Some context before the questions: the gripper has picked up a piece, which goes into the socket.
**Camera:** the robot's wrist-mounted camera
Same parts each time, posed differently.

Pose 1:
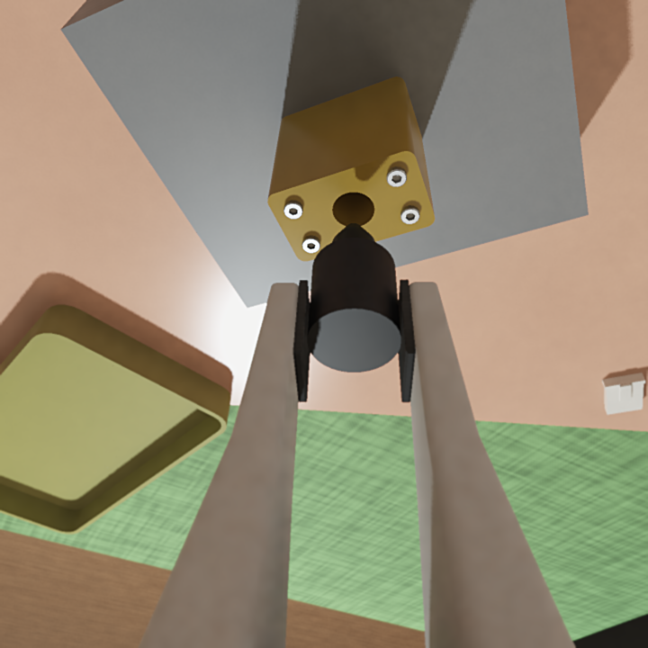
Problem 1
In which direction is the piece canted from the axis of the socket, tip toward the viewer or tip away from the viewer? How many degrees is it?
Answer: 0°
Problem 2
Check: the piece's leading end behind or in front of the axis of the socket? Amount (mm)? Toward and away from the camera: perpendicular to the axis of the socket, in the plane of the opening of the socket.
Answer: 0.0 mm
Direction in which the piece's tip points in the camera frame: [0.03, -0.71, 0.70]

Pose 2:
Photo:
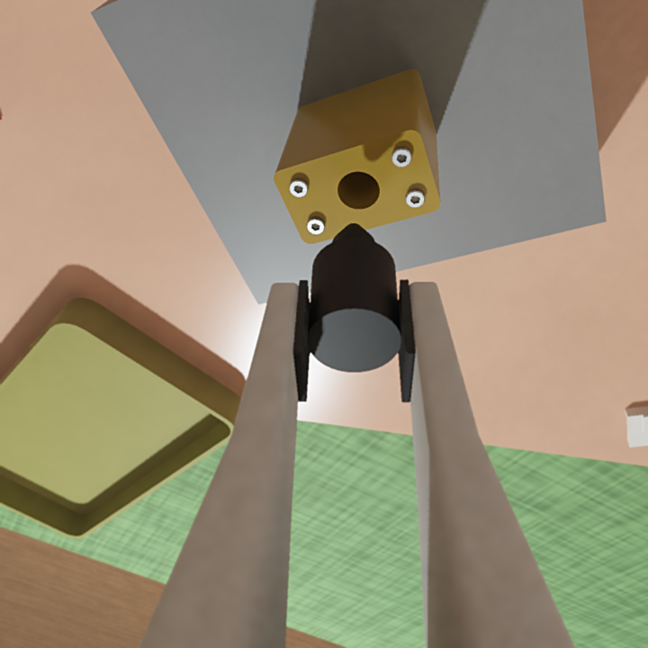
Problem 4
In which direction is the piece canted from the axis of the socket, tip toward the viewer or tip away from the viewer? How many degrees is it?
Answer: 3° toward
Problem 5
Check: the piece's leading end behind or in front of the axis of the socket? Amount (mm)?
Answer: 4.1 mm behind
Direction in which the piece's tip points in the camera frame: [0.03, -0.71, 0.70]

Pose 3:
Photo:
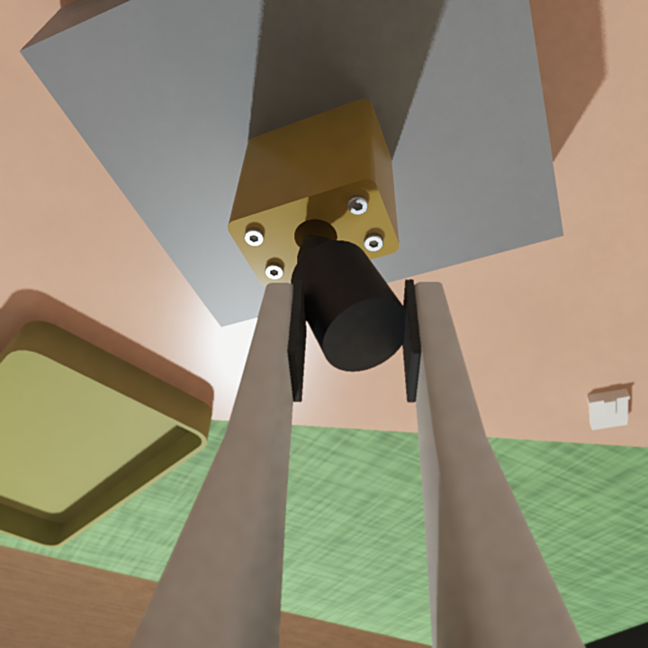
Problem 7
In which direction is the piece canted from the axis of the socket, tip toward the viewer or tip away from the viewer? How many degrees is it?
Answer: 7° away
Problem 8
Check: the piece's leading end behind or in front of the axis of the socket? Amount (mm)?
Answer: 0.0 mm
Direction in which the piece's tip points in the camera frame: [-0.33, -0.60, 0.73]

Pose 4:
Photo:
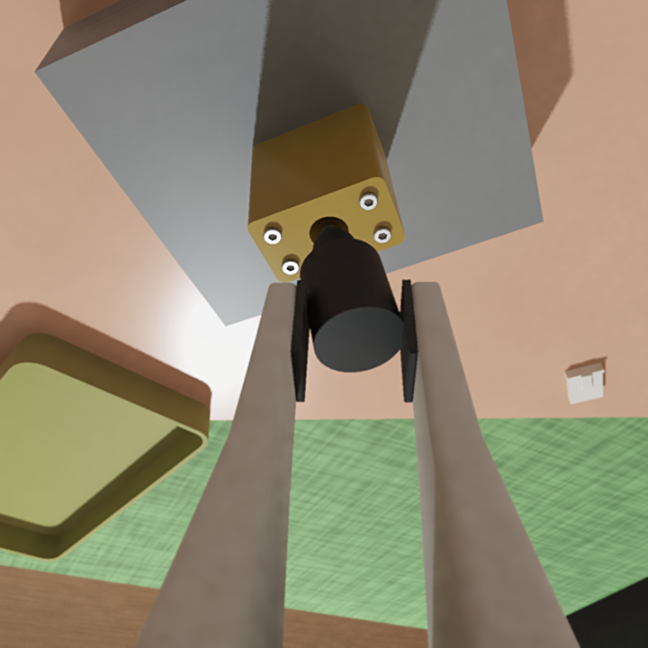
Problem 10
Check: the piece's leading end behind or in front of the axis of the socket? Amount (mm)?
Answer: 9.3 mm in front
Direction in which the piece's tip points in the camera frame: [-0.16, -0.69, 0.70]

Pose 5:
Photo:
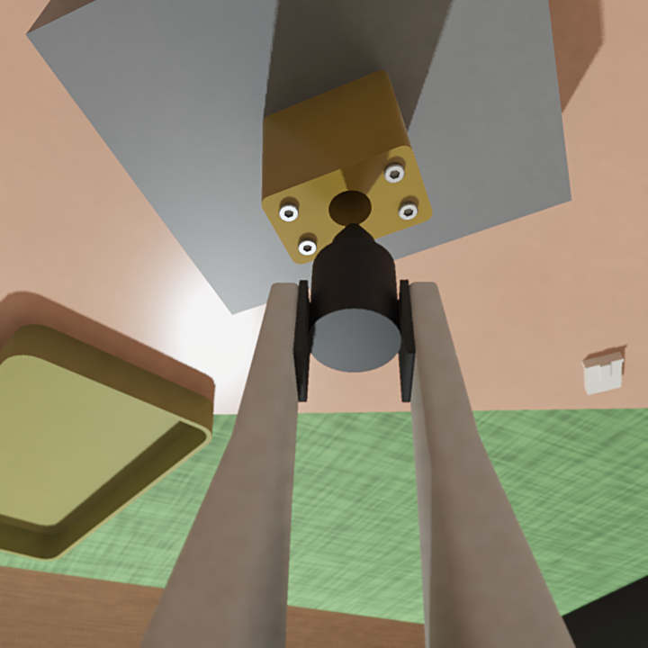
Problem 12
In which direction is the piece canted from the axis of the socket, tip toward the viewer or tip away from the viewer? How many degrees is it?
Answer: 1° away
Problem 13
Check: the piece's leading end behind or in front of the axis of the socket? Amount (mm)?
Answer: 2.4 mm behind
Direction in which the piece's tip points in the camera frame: [0.03, -0.71, 0.70]

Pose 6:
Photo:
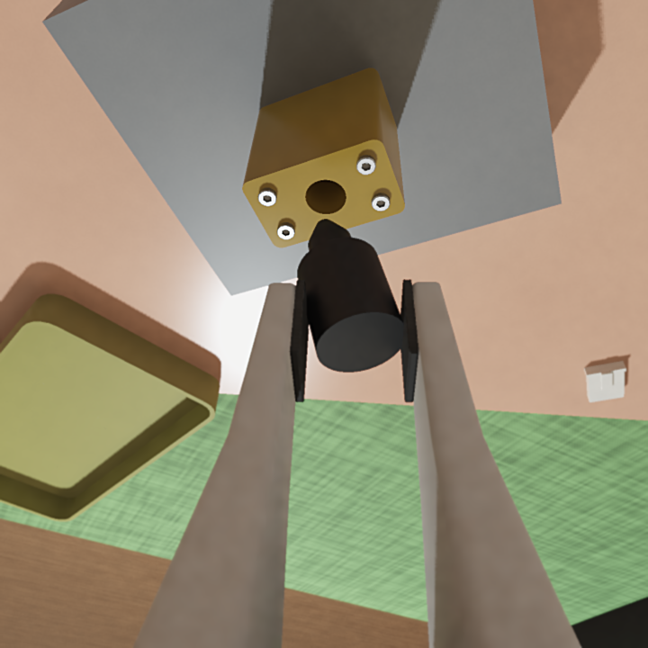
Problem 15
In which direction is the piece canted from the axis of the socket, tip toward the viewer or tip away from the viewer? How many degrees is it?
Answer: 3° toward
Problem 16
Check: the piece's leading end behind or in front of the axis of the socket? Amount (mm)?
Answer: 2.3 mm in front
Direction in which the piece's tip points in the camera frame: [-0.21, -0.74, 0.64]

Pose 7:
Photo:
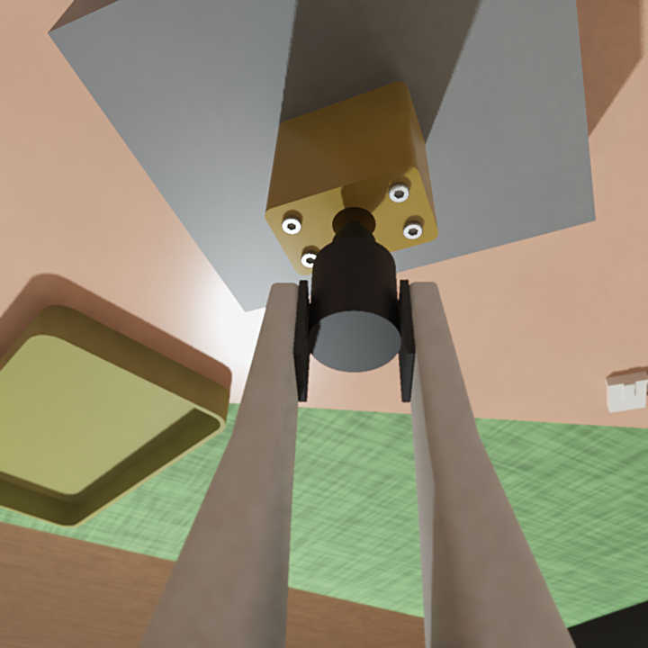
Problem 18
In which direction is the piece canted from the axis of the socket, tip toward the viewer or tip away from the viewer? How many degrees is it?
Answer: 0°
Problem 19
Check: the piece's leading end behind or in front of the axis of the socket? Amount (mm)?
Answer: 0.1 mm in front
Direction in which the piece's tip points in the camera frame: [0.03, -0.73, 0.68]

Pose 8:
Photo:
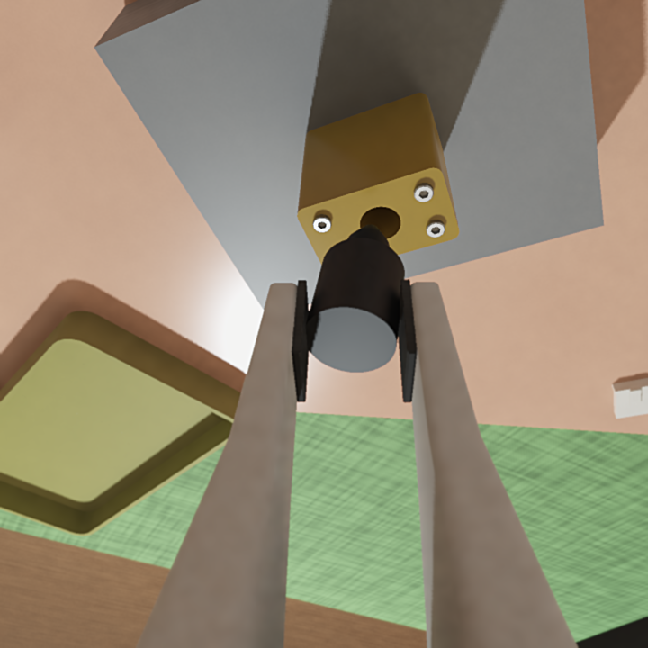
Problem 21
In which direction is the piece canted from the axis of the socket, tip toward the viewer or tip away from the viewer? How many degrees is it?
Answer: 1° away
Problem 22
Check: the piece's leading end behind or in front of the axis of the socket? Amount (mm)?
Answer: 5.2 mm in front
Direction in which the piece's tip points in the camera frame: [0.16, -0.70, 0.70]
